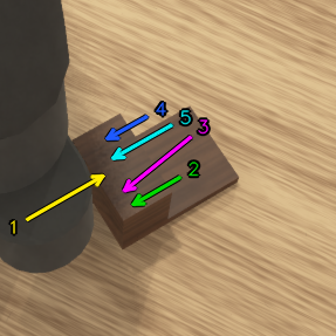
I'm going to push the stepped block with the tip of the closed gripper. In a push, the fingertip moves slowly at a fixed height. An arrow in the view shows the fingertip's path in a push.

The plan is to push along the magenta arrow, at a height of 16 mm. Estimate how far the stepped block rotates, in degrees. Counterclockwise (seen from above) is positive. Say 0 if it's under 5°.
0

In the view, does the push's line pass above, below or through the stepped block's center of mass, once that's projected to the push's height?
Through it

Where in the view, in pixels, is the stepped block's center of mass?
(133, 179)

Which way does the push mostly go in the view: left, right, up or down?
left
